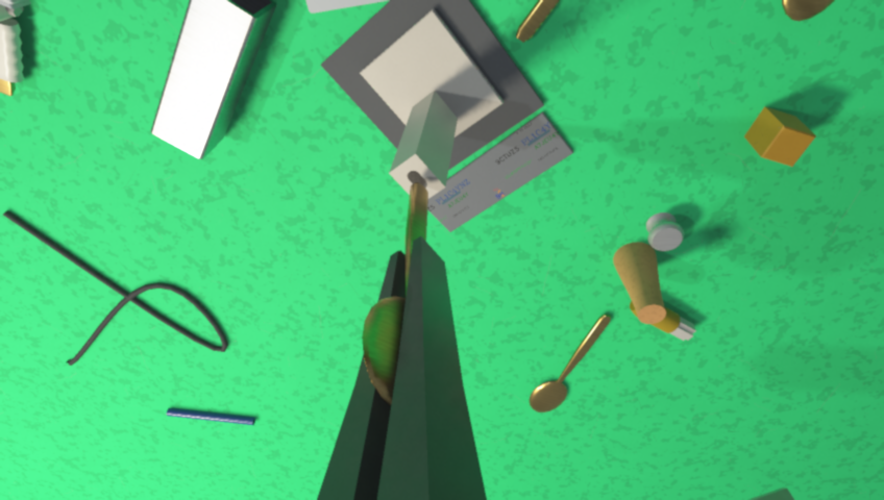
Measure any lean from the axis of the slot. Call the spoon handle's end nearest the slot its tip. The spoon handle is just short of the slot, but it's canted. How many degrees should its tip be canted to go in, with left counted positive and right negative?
-4°
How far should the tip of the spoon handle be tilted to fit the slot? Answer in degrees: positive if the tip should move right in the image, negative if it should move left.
+4°
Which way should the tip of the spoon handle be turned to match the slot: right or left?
Right
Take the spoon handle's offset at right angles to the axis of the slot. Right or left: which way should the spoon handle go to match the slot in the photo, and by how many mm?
Left, 1.7 mm
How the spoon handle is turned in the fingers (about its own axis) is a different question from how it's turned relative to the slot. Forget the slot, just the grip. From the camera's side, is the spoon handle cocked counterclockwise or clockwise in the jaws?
counterclockwise
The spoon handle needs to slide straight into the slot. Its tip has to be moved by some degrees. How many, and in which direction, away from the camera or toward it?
6 degrees, toward the camera.
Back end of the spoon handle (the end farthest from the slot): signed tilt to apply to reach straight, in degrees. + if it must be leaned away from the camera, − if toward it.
6°
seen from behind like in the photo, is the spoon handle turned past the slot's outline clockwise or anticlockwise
anticlockwise
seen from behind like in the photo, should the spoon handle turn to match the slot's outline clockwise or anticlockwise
clockwise
